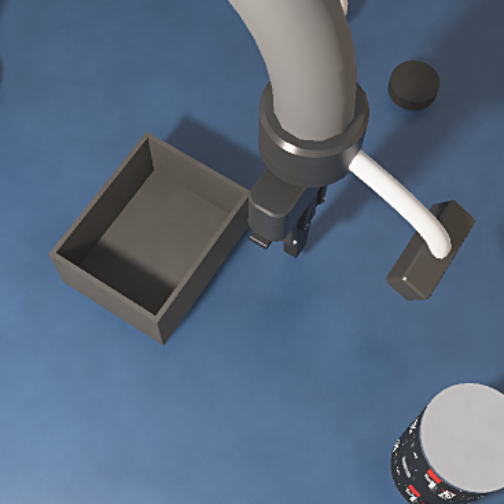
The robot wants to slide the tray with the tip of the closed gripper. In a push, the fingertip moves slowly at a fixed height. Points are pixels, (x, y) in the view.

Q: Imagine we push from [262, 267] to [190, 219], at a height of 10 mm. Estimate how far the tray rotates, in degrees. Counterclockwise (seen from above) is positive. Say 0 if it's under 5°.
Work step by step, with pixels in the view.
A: In the view, it goes mostly left.
The center of mass is at [155, 241]. Projected to the push's height, it's at [157, 246].
The push's line passes above the center of mass.
Pushing left, above the center of mass, turns it counterclockwise.
Answer: 22
